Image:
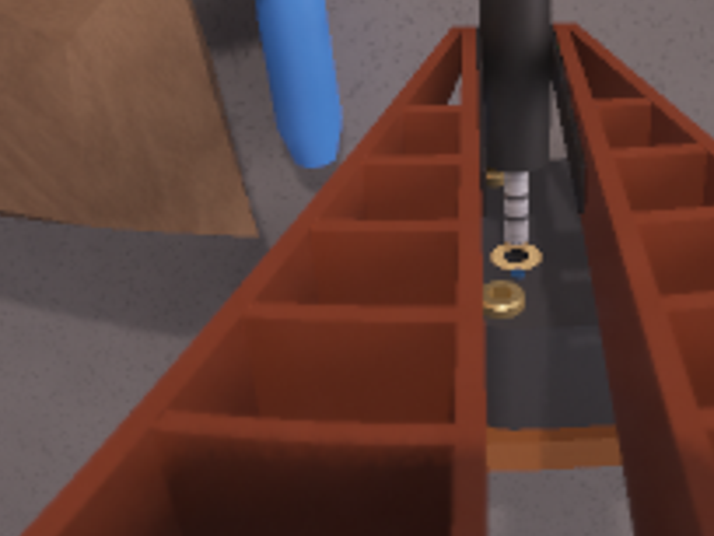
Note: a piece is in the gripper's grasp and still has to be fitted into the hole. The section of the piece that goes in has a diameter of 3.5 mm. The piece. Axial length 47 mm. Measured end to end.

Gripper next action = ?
It's lined up and straight, so slide it straight in.
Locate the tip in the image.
(516, 240)
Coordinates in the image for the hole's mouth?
(516, 256)
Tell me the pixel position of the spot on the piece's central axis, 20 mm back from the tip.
(516, 118)
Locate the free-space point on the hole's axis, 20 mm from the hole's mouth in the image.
(516, 136)
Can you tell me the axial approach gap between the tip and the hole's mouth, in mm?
2.8
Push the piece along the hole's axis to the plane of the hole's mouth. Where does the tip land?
(516, 256)
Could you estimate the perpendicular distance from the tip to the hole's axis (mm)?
0.1
